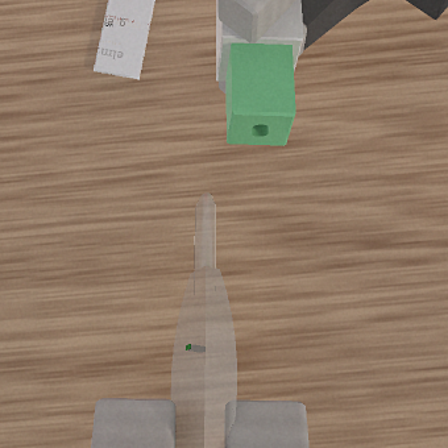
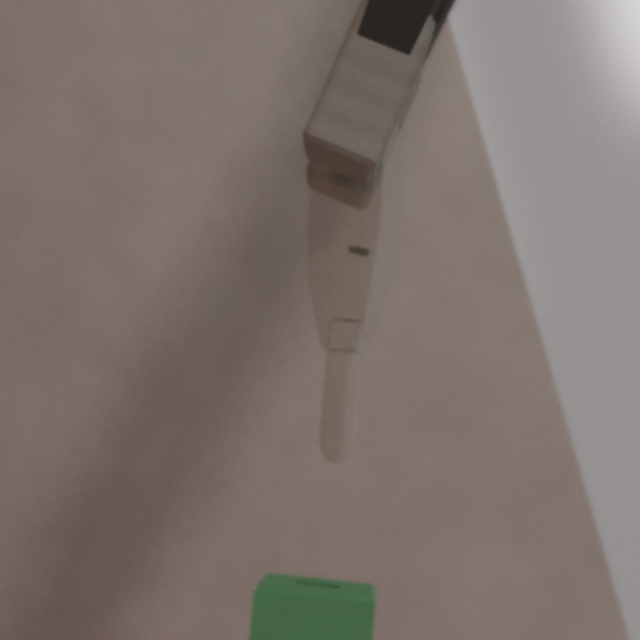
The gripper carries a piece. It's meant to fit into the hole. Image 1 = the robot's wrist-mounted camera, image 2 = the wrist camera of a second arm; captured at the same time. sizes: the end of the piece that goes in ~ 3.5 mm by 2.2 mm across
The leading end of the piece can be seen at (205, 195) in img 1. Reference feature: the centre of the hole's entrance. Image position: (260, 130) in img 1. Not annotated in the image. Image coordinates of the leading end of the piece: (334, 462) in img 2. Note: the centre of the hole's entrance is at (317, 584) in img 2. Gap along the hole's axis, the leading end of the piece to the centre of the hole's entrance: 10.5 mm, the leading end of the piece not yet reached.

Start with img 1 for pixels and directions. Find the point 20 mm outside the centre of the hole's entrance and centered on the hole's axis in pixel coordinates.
(264, 263)

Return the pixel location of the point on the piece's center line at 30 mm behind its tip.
(203, 425)

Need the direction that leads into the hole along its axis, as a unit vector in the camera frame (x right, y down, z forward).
[0.02, -0.85, 0.52]

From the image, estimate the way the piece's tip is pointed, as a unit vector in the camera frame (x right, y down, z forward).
[0.02, -0.85, 0.52]

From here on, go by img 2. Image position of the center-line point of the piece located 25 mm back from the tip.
(356, 210)

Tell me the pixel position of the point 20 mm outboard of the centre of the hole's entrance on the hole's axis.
(337, 359)

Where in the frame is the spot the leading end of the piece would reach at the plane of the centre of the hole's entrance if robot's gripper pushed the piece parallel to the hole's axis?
(325, 573)

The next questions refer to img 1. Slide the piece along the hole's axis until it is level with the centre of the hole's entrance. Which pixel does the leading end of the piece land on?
(206, 128)

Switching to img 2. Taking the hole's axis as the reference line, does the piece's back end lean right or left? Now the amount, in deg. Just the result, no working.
0°

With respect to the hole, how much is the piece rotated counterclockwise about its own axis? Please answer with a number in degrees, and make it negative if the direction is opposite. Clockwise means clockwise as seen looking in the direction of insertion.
-29

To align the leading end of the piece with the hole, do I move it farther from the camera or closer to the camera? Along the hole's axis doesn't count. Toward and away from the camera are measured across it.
Closer

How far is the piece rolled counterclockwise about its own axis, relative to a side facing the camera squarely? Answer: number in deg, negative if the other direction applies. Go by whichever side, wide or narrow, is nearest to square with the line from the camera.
-31

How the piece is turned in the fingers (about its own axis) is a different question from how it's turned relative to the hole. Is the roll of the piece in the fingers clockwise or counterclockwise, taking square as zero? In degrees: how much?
Clockwise, 31°

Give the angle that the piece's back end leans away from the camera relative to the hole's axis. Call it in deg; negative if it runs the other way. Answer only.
0

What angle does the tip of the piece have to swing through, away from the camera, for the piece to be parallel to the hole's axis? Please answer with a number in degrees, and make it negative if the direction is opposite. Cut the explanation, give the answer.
0
